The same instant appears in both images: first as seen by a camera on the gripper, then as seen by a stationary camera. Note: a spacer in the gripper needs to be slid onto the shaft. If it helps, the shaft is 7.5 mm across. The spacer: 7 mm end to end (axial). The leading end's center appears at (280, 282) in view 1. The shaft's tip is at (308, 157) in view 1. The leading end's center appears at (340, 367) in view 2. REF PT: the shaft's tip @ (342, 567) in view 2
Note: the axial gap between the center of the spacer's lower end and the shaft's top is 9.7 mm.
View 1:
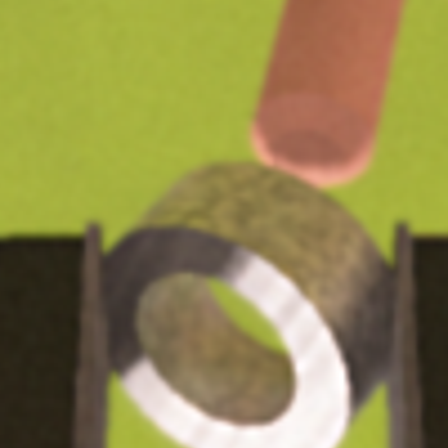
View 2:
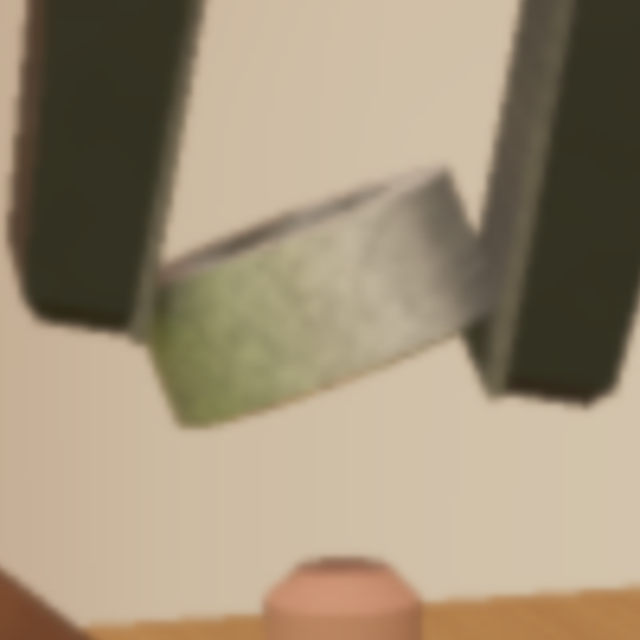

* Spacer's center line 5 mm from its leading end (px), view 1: (235, 331)
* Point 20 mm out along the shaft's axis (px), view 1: (247, 411)
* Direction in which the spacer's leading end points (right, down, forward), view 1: [0.50, -0.57, 0.65]
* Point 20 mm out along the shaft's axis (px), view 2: (336, 148)
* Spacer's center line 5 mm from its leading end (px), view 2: (301, 268)
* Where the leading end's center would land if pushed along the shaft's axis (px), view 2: (343, 569)
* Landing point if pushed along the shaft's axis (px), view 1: (307, 164)
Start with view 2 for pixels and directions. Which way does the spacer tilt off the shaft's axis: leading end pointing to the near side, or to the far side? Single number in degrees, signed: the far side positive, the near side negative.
-5
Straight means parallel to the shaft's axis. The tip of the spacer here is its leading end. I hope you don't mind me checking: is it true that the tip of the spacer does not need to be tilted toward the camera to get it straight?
Yes
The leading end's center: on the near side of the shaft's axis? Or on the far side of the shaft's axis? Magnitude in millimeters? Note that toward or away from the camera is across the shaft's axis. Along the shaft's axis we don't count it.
1 mm to the near side
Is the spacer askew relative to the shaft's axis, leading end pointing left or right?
Right
